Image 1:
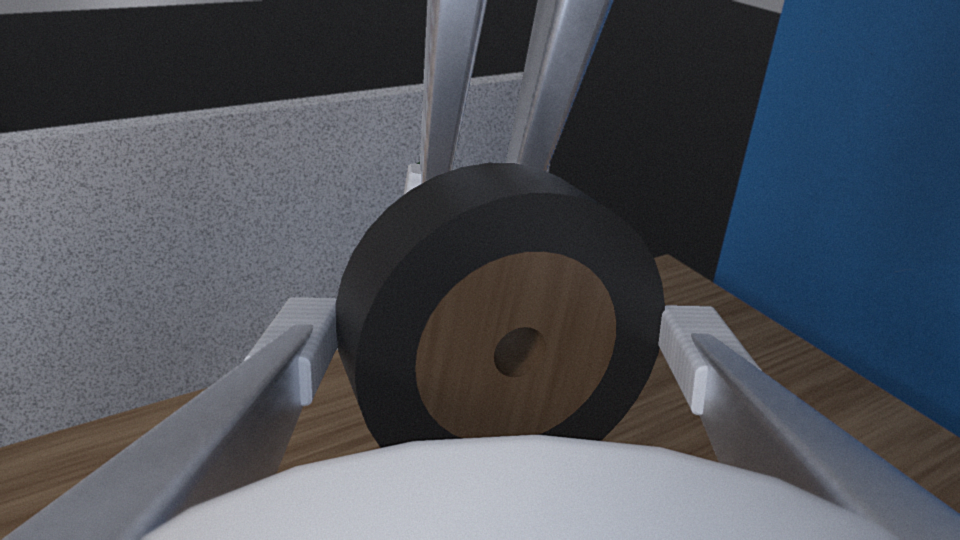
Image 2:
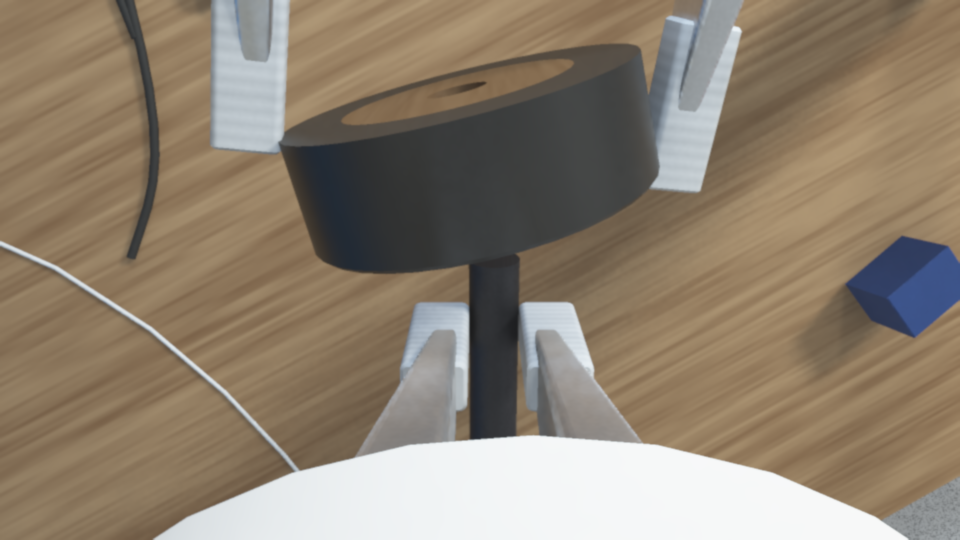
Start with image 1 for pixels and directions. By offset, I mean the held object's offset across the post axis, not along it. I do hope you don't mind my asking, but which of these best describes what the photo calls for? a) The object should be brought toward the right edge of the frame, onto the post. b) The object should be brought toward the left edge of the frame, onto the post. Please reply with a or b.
b
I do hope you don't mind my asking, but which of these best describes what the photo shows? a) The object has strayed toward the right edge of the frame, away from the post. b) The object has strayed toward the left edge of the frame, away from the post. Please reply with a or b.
a
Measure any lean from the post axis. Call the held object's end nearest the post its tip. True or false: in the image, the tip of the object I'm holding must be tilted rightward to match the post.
True
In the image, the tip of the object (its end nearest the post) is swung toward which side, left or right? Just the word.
left
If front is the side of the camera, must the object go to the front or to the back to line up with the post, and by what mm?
To the back, 6 mm.
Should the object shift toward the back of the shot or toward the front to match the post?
Toward the back
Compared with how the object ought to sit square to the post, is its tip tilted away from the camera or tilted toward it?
Toward it
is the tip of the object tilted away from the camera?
no
